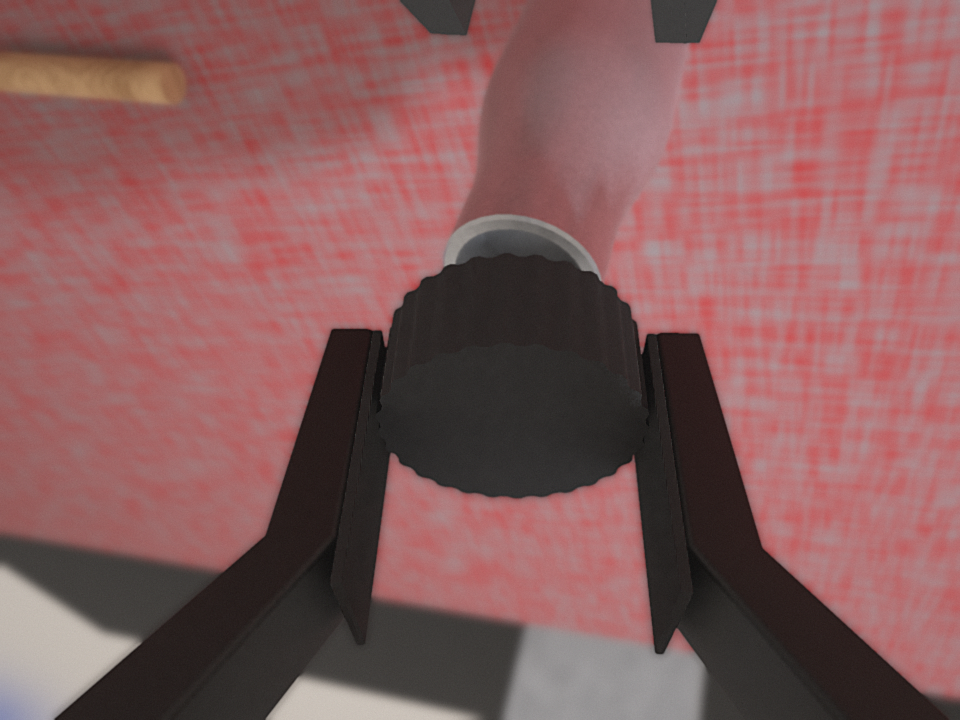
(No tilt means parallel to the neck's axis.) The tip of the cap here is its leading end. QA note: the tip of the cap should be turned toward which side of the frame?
Right

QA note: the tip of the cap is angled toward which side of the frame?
Left

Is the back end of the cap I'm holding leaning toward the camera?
Yes.

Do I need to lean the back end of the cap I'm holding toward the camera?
No.

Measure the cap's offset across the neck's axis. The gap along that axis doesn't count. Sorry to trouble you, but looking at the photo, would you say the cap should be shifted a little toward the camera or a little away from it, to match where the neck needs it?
away

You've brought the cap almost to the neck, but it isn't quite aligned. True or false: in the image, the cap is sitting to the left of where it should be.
False

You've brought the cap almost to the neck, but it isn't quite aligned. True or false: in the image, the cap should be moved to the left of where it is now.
True
